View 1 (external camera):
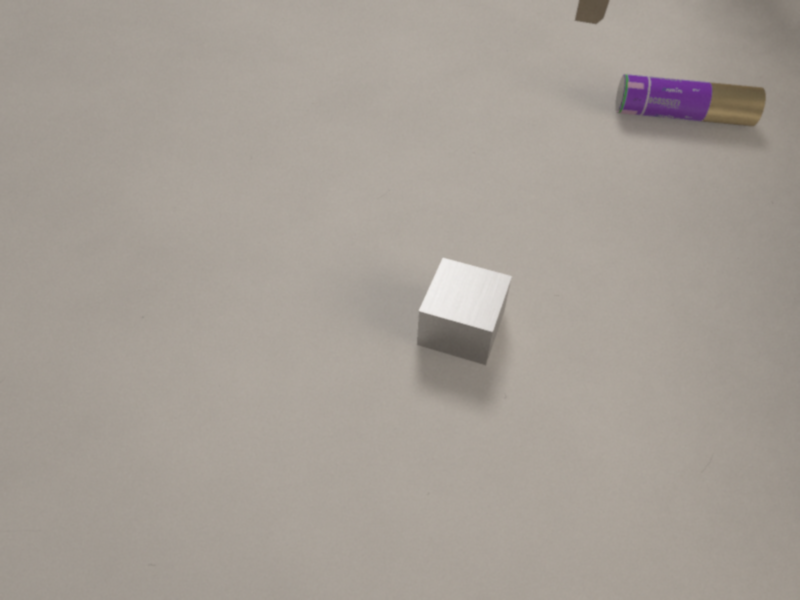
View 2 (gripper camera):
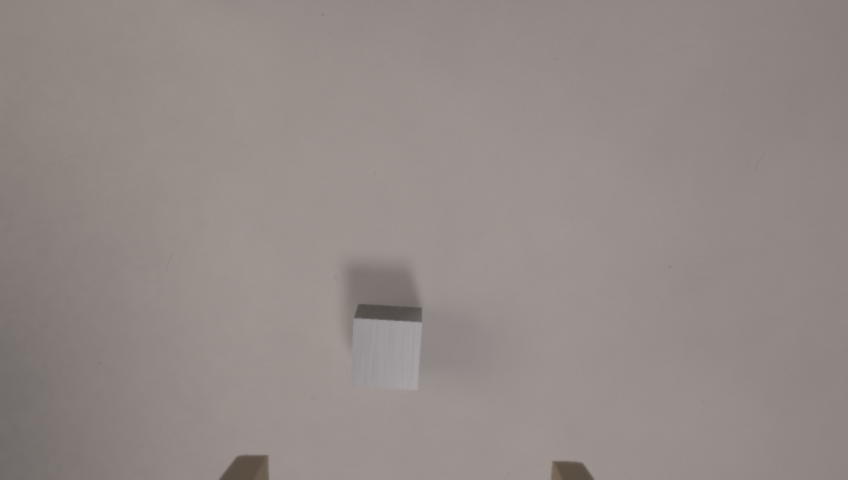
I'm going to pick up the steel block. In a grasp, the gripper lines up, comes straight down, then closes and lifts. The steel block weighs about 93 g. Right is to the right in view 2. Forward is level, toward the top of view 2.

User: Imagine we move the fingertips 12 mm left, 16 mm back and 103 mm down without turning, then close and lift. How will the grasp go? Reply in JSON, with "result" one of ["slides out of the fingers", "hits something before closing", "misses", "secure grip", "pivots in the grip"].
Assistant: {"result": "misses"}

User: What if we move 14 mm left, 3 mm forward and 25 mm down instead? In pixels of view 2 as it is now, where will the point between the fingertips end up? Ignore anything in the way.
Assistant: (349, 397)
